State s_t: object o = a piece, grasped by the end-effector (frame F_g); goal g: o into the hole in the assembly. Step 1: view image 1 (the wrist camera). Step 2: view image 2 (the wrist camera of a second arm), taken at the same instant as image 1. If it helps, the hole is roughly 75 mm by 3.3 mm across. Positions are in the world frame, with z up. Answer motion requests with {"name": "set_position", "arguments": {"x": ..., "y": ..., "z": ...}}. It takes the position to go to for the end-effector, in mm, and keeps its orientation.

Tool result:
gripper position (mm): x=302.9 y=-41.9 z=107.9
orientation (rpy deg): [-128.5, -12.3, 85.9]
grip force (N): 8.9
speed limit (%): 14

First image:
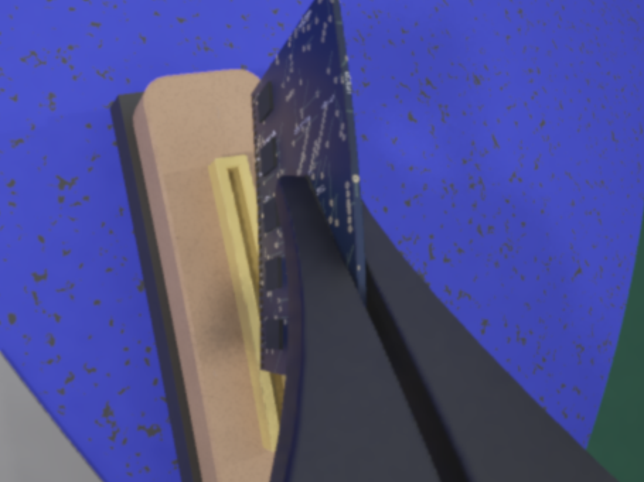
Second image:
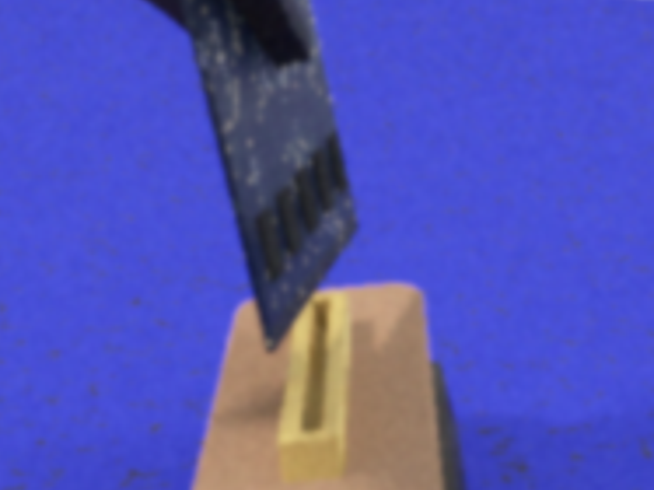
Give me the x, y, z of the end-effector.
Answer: x=302.9 y=-41.9 z=107.9

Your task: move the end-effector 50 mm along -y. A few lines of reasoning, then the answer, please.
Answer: Now at x=302.9 y=-41.9 z=107.9
Move by x=0.0 y=-50.0 z=0.0
x: 302.9 + 0.0 = 302.9
y: -41.9 - 50.0 = -91.9
z: 107.9 + 0.0 = 107.9
Final answer: {"name": "set_position", "arguments": {"x": 302.9, "y": -91.9, "z": 107.9}}

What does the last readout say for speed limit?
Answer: 14%
